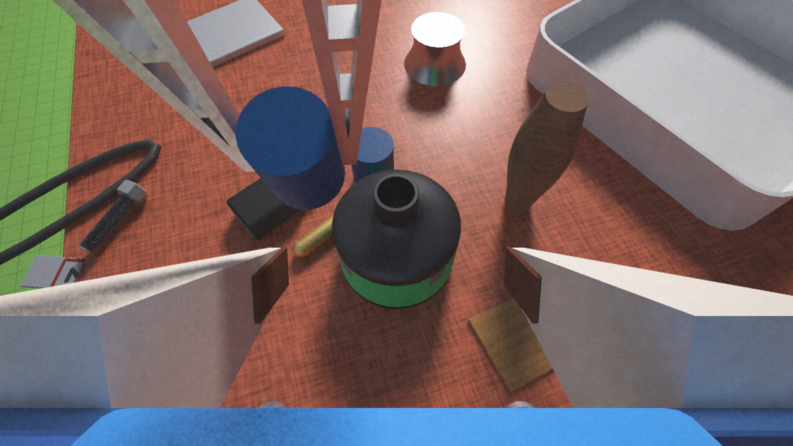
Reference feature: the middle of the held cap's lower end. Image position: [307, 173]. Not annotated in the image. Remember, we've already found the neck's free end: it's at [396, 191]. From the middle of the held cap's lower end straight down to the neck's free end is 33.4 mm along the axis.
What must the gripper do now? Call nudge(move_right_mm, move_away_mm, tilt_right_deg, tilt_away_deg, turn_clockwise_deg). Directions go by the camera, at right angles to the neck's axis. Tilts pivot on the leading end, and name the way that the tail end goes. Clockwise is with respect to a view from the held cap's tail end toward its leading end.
nudge(29.5, 10.0, 1, 15, 0)
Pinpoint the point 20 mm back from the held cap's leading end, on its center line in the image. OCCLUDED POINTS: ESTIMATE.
[293, 147]
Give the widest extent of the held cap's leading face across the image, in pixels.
76
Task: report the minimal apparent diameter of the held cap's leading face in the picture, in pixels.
70
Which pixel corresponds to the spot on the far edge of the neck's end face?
[392, 173]
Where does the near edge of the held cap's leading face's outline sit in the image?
[312, 209]
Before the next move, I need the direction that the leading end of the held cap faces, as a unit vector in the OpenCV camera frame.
[-0.03, 0.24, 0.97]
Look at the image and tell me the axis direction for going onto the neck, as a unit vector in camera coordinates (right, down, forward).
[0.01, 0.48, 0.87]
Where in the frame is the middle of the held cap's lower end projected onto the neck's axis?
[395, 136]
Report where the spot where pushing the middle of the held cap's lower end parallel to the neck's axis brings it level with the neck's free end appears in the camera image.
[324, 225]
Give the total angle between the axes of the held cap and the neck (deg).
15
